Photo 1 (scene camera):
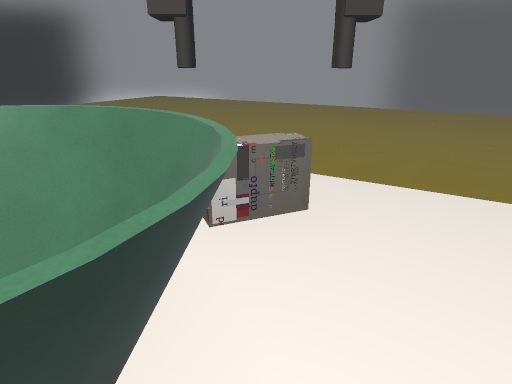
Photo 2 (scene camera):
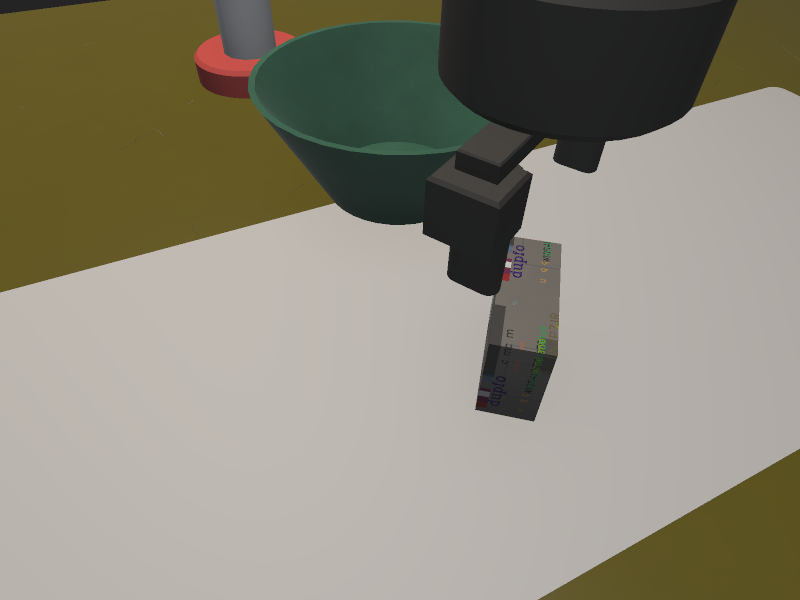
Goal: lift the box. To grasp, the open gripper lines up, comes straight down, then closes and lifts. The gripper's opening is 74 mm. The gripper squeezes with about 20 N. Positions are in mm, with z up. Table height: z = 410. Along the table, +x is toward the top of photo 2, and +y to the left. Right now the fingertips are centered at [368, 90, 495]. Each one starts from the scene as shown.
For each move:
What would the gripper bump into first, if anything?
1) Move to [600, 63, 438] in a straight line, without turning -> The bowl
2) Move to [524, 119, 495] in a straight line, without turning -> Nothing
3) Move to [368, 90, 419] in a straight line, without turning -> The box
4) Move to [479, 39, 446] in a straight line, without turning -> Nothing
